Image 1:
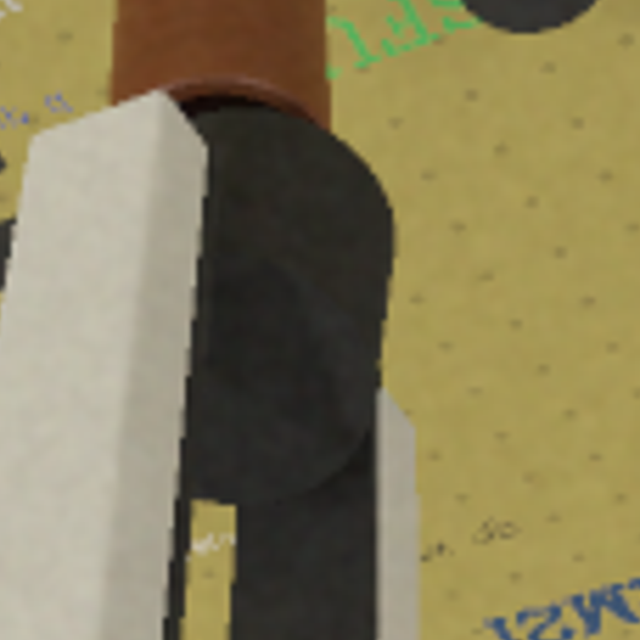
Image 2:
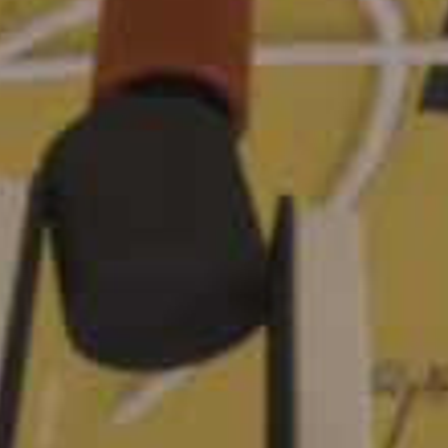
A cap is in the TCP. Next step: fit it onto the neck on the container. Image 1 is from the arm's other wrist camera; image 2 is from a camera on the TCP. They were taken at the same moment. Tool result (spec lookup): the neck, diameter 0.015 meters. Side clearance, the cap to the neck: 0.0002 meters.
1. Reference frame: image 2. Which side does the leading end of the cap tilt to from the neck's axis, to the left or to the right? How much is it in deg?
Left, 14 degrees
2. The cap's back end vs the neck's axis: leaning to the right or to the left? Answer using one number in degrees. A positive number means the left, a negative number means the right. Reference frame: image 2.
-14
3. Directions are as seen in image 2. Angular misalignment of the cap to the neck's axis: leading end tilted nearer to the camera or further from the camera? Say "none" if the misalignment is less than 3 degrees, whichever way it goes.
none
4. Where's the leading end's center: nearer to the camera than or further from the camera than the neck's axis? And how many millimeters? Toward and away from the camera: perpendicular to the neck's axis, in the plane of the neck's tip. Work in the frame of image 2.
Further, 1.3 mm
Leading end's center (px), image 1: (255, 228)
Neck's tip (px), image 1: (219, 163)
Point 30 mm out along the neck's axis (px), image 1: (220, 535)
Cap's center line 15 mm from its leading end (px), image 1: (223, 367)
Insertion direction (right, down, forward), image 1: [0.01, -0.61, 0.79]
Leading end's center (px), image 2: (137, 162)
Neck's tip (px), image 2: (168, 118)
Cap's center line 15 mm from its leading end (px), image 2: (168, 296)
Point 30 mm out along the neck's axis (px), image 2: (146, 404)
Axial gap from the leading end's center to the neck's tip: 4.4 mm
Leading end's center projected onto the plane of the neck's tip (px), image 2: (140, 125)
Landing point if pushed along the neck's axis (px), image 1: (254, 180)
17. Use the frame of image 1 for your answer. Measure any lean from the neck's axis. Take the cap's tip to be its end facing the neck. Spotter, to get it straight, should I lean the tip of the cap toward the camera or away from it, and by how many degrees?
Toward the camera, 12°
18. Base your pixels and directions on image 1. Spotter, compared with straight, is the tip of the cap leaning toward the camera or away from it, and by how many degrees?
Away from the camera, 12°
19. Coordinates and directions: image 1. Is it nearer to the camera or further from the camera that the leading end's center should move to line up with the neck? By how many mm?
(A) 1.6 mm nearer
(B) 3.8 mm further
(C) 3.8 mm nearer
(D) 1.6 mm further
A
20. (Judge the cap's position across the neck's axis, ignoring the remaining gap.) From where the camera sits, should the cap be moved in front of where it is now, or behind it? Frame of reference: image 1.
in front
